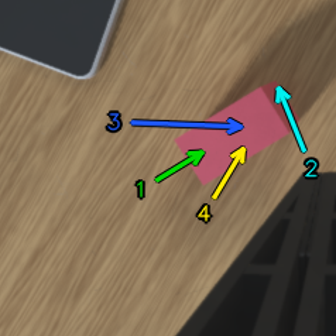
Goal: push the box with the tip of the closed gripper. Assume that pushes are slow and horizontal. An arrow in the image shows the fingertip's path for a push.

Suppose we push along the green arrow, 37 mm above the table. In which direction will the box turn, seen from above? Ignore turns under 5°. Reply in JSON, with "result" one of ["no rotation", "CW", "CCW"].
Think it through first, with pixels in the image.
The push goes from (157, 179) to (201, 152).
In the image, it goes mostly right.
The center of mass is at (242, 129). Projected to the push's height, it's at (238, 131).
The push's line passes through the center of mass.
Pushing right, through the center of mass, slides it with almost no turn.
Answer: {"result": "no rotation"}
